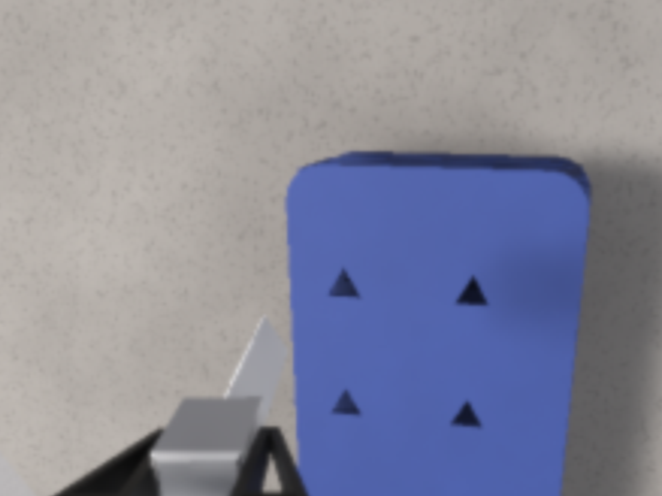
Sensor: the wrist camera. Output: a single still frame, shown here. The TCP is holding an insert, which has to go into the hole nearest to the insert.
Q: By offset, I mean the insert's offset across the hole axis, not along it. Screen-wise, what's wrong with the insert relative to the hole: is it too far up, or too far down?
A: It's too far up on the screen.

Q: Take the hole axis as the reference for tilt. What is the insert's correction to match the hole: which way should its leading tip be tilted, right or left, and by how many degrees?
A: Right, 14 degrees

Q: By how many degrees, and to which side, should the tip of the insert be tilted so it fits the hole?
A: 14° to the right

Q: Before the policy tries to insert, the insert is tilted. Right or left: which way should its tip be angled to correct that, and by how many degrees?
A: Right, 14 degrees
